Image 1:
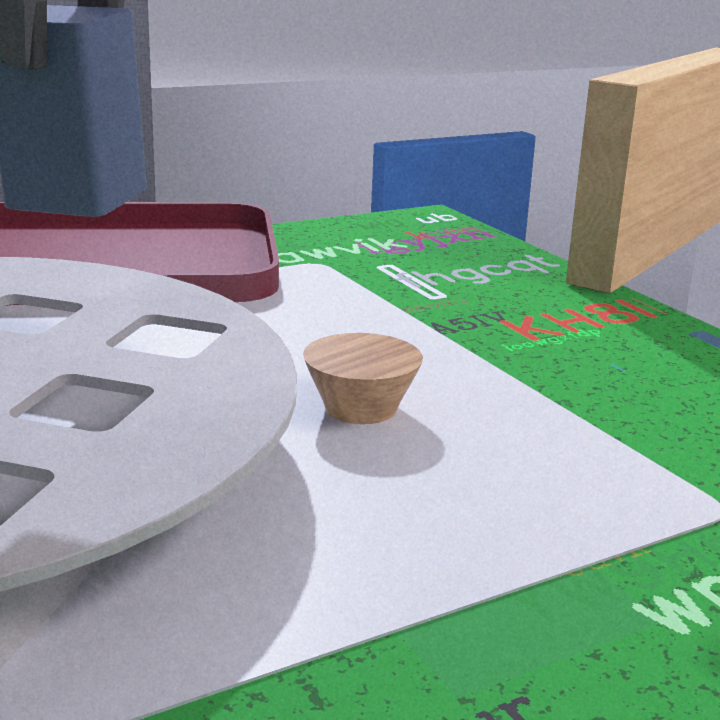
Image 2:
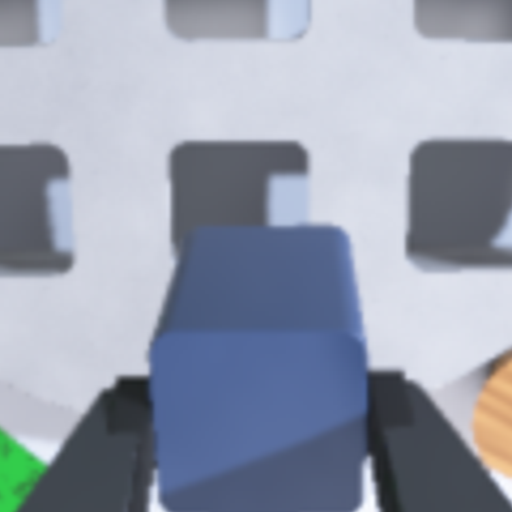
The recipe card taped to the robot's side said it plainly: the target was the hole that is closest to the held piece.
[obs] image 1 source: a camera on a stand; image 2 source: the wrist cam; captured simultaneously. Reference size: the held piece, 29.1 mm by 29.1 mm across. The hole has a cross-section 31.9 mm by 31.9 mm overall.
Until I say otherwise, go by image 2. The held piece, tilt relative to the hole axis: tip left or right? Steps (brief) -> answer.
Tip at (267, 304)
30 mm back along its center line: (262, 376)
If it were straight, that would be at (271, 380)
The difference has a component of 8.4 px left
At about 6.66 px/mm, that's 8.4 / 6.66 = 1.3 mm
Its back end leans asin(1.3 / 30) = 2° that way, so its tip points right
Final answer: Right
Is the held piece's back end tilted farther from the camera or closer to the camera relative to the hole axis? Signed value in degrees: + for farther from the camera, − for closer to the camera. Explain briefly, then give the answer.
Tip at (267, 304)
30 mm back along its center line: (262, 376)
If it were straight, that would be at (271, 380)
The difference has a component of 4.2 px closer to the camera
At about 5.95 px/mm, that's 4.2 / 5.95 = 0.7 mm
Its back end leans asin(0.7 / 30) = 1° that way, so its tip points farther from the camera
Final answer: -1
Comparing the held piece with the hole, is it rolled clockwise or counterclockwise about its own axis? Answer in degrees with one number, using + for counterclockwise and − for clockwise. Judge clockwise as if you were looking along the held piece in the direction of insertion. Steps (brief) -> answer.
Across its tip, its midline runs from (185, 304) to (350, 303)
Matched to the hole, that would run from (185, 303) to (350, 304)
So it's rolled about 1° counterclockwise
Final answer: 1
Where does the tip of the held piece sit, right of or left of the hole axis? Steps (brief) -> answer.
Tip at (267, 304), hole at (239, 208)
Gap along the axis ≈ 57.9 mm
Pushed straight in, it lands at (262, 206)
Its miss has a component of 23.5 px right
Scale that way ≈ 4.41 px/mm
Offset = 23.5 / 4.41 = 5.3 mm
Final answer: Right
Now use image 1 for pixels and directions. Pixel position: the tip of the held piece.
(77, 197)
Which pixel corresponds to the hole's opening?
(83, 401)
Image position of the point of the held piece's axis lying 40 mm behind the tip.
(60, 44)
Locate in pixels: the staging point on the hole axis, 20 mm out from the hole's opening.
(78, 336)
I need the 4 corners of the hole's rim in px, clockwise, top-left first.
(1, 415), (63, 371), (159, 387), (106, 434)
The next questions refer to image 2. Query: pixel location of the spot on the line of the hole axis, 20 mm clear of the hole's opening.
(238, 237)
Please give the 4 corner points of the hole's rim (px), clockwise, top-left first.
(166, 141), (310, 139), (309, 273), (171, 275)
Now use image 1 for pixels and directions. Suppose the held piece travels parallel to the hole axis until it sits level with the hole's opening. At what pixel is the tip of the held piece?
(91, 393)
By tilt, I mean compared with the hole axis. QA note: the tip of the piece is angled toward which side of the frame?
Right
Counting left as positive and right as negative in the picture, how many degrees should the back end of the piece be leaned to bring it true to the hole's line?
-2°
